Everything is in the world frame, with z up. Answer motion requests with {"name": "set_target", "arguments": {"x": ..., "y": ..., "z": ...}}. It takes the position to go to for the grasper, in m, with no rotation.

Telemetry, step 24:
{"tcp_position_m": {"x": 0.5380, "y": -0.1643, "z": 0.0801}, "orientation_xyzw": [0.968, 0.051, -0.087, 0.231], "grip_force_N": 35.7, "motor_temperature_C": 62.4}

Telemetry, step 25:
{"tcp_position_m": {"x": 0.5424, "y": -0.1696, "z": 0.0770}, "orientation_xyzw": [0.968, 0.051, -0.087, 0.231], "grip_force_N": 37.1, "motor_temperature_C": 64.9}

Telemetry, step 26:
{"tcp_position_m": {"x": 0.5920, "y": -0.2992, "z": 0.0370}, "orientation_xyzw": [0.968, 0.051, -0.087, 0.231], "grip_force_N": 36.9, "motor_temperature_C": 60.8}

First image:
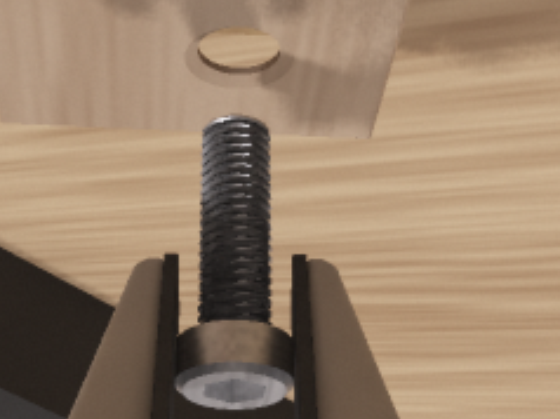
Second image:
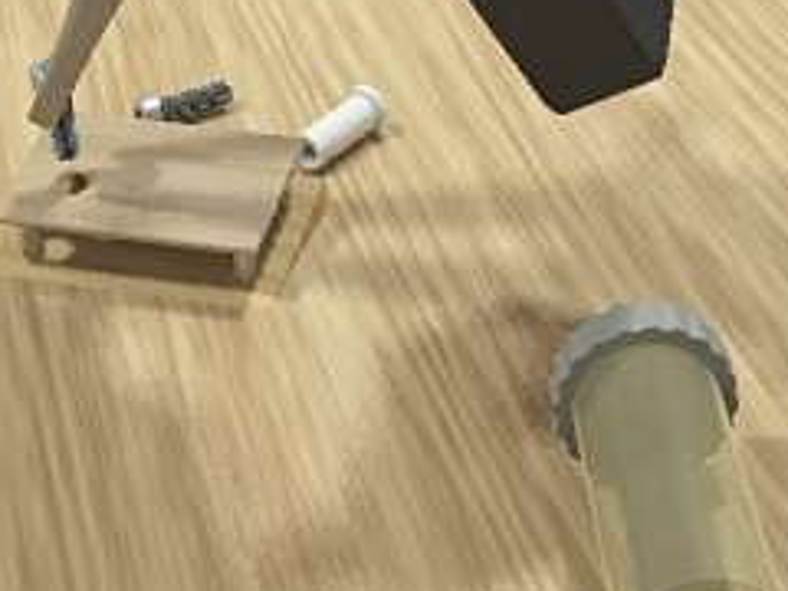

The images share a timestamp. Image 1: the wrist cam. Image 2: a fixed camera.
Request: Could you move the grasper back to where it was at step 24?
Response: {"name": "set_target", "arguments": {"x": 0.5380, "y": -0.1643, "z": 0.0801}}
